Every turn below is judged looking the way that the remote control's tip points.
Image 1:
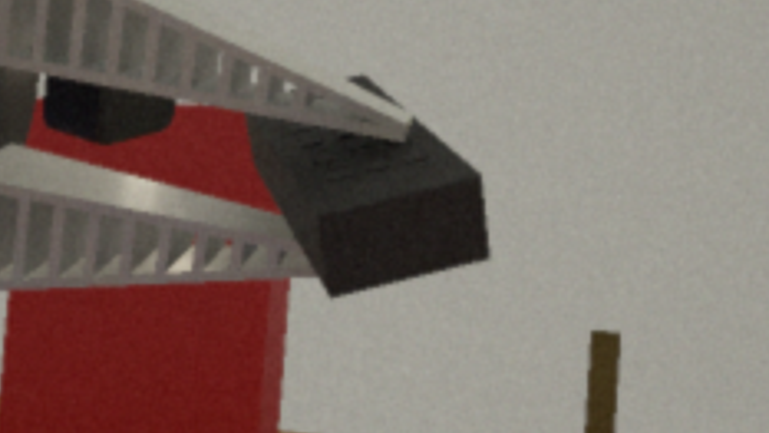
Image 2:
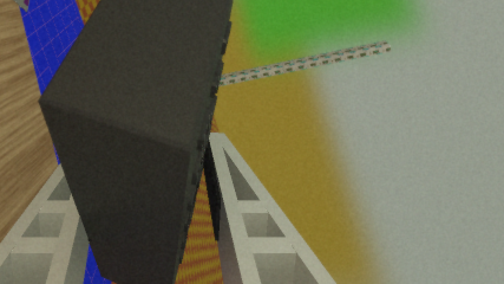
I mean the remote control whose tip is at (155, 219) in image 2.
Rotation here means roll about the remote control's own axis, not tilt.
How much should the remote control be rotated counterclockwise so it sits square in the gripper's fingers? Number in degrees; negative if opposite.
19
